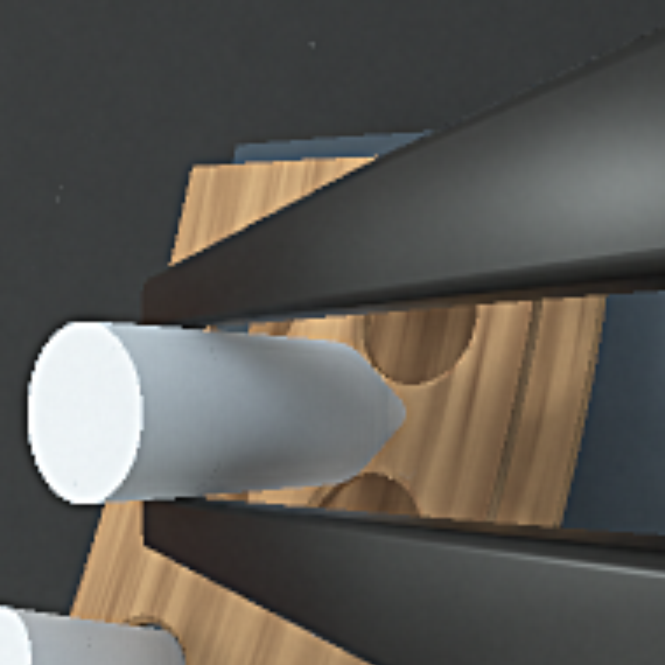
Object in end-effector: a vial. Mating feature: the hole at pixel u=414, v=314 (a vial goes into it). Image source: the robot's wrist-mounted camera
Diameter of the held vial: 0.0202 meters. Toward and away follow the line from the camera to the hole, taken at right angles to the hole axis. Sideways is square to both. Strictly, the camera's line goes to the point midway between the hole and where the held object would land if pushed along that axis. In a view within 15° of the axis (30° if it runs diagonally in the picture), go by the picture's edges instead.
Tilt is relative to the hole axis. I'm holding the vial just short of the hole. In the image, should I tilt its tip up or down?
Down

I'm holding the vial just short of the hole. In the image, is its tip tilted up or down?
Up

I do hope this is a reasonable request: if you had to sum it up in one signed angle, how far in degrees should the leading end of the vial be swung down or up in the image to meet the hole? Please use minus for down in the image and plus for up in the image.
-13.1°

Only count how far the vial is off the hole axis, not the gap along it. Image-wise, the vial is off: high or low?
Low

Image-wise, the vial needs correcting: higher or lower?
Higher

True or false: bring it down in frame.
False
